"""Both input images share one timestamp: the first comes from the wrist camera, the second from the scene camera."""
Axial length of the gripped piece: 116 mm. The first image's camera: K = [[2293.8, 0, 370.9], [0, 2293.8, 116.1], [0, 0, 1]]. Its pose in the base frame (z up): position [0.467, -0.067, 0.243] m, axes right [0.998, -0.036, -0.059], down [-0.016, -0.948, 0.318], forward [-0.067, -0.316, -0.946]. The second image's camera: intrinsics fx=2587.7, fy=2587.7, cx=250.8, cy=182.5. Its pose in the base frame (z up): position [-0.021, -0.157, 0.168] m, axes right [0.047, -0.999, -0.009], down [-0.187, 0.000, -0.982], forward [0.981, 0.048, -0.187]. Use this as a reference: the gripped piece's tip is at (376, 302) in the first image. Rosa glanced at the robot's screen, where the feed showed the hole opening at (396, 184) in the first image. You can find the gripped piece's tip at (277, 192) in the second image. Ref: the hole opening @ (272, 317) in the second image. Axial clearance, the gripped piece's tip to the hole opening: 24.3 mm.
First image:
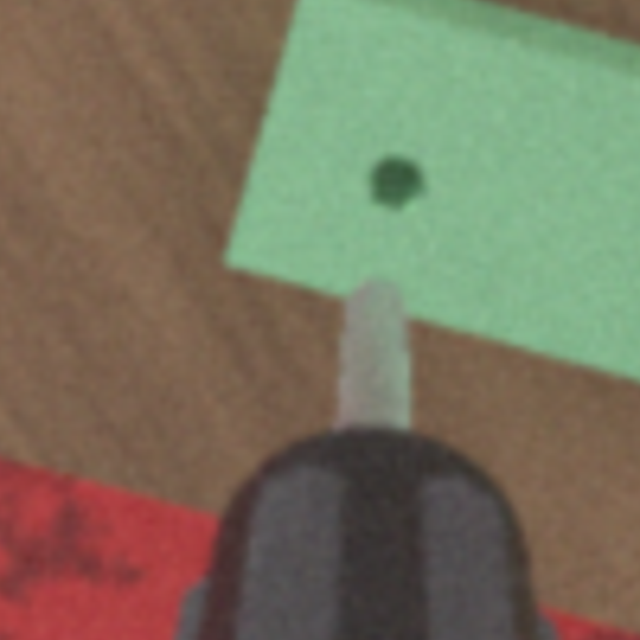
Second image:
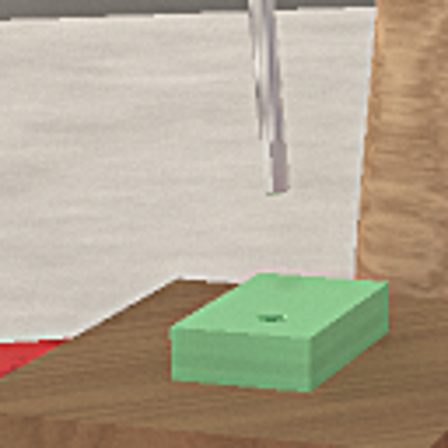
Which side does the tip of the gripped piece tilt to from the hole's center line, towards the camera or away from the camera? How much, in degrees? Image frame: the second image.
towards, 3°

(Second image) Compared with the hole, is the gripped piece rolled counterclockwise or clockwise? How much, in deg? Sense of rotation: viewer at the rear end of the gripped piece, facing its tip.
Unclear from this view: somewhere between 4° clockwise and 26° counterclockwise. I'd look again from closer, or from another side.

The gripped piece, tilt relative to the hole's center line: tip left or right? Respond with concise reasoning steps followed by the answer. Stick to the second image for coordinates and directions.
Tip at (277, 192)
30 mm back along its center line: (263, 33)
If it were straight, that would be at (276, 33)
The difference has a component of 12.5 px left
At about 5.39 px/mm, that's 12.5 / 5.39 = 2.3 mm
Its rear end leans asin(2.3 / 30) = 4° that way, so its tip points right
Final answer: right
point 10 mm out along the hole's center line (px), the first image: (390, 224)
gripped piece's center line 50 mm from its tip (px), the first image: (369, 576)
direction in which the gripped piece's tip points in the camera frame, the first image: [0.01, -0.24, 0.97]
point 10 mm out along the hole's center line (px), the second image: (272, 266)
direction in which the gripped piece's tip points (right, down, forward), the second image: [0.09, 0.99, 0.13]
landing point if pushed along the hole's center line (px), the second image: (278, 318)
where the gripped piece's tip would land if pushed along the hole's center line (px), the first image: (391, 195)

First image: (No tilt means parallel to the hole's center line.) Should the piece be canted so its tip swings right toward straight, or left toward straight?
Right
